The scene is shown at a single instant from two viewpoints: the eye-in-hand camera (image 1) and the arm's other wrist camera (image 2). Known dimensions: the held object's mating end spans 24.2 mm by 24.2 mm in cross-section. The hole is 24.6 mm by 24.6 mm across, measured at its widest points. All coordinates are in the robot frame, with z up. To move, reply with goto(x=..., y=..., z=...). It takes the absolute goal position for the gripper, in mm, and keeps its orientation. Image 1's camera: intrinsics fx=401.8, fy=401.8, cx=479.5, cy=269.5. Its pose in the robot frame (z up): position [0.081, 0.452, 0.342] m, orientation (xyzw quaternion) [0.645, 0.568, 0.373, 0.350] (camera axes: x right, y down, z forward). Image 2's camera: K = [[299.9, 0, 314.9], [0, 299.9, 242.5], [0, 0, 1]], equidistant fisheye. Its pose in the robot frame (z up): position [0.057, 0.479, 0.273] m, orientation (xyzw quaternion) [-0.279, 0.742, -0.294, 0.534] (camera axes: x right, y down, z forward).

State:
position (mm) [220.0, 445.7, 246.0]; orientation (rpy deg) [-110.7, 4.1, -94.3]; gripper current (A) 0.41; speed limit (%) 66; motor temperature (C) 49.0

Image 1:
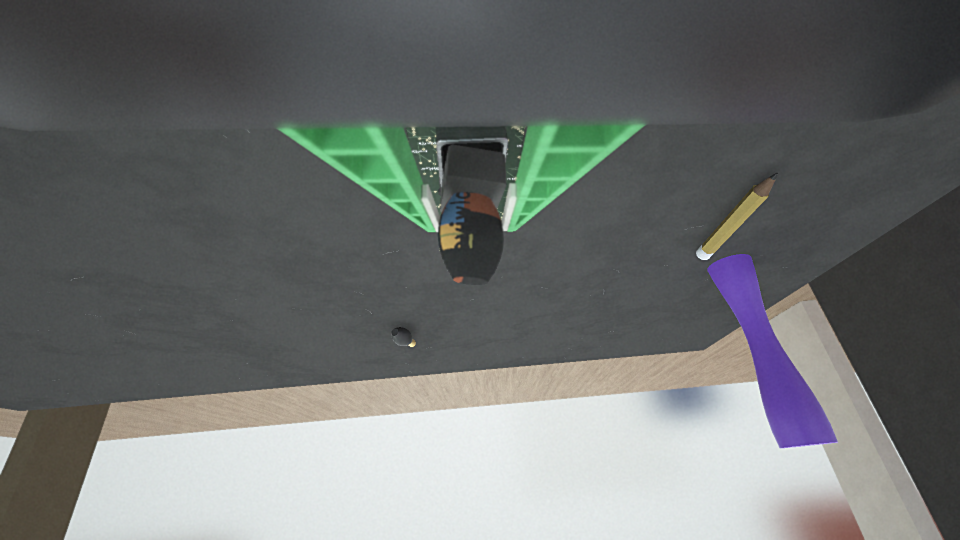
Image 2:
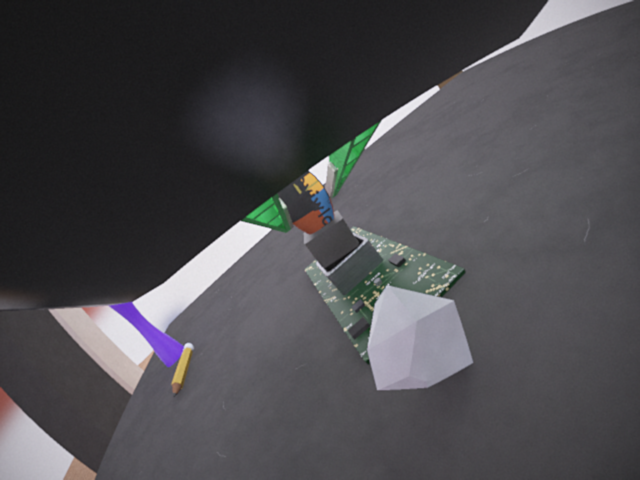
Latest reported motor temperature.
49.0 C
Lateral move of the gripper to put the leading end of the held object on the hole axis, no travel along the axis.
goto(x=220.0, y=445.8, z=246.0)
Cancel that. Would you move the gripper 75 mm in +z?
goto(x=220.0, y=445.7, z=321.0)
